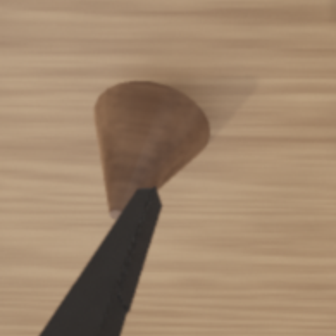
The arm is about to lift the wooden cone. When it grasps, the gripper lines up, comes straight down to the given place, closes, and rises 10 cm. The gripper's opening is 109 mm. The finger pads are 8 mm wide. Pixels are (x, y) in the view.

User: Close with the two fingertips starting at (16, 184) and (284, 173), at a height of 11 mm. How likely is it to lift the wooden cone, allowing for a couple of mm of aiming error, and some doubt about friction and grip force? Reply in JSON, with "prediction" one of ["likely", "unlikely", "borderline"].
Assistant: {"prediction": "unlikely"}
